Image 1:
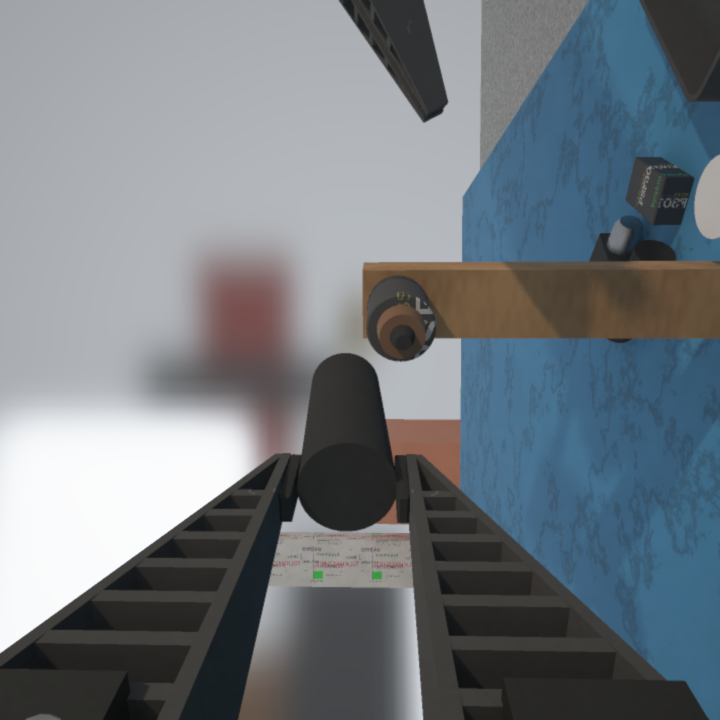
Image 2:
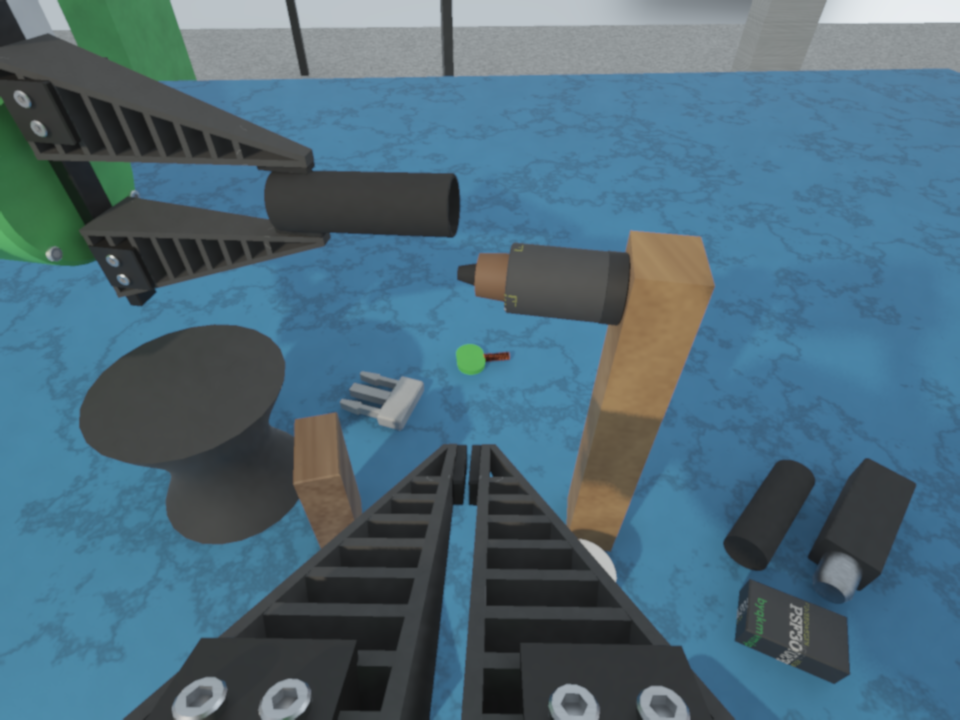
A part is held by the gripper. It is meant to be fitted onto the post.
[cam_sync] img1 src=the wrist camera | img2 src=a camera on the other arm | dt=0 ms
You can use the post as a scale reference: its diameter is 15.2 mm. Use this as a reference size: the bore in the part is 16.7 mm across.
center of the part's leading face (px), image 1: [345, 384]
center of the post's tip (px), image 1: [403, 343]
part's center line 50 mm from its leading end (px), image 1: [347, 468]
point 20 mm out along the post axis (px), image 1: [406, 364]
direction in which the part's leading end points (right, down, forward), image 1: [-0.03, -0.30, 0.95]
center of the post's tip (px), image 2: [458, 272]
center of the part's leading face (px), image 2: [454, 206]
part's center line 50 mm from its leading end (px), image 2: [303, 201]
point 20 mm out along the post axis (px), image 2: [396, 266]
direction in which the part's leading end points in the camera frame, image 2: [0.99, 0.08, -0.15]
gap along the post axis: 0.3 cm
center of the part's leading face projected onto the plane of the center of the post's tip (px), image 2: [464, 207]
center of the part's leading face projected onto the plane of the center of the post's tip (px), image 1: [345, 380]
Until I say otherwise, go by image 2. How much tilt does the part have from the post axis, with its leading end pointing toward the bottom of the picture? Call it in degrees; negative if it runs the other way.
-3
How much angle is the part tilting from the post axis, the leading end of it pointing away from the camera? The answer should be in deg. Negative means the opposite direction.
-2
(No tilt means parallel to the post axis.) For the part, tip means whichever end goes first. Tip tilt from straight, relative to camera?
2° toward the camera.
